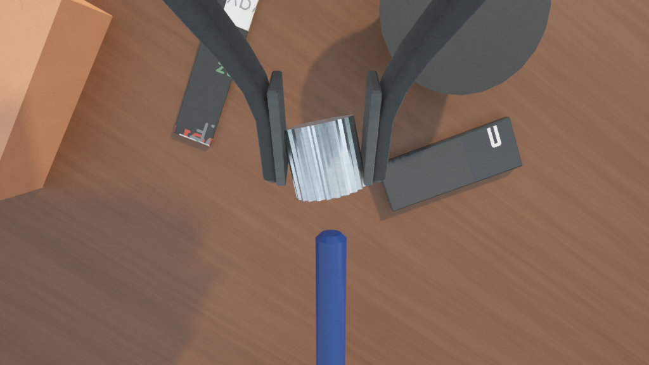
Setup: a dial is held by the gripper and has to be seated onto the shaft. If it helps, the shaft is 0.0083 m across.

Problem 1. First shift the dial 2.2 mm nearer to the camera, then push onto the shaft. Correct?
No. That move goes the wrong way. Tilt the dial's back end 12° to the right, pivoting on its leading end. Move the dial 2.2 mm further from the camera. Then guide it straight on.
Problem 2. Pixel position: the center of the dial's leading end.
(331, 190)
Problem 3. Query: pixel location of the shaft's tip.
(331, 233)
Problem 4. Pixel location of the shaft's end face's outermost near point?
(331, 236)
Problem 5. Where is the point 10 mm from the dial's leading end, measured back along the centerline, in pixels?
(323, 151)
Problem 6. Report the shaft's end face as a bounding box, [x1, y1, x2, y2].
[320, 229, 341, 236]
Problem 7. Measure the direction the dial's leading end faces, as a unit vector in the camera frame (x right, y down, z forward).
[0.20, 0.96, 0.21]
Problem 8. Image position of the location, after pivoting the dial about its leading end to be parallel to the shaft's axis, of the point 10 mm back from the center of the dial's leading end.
(331, 150)
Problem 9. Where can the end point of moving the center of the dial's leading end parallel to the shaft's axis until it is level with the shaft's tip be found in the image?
(331, 235)
